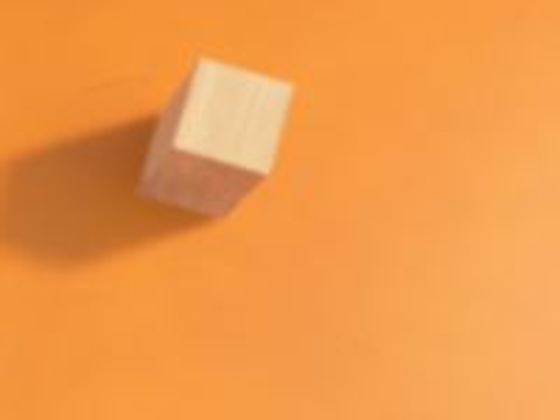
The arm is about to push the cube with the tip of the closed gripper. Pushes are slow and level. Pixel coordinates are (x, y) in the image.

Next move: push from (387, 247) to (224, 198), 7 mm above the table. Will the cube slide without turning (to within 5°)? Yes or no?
No
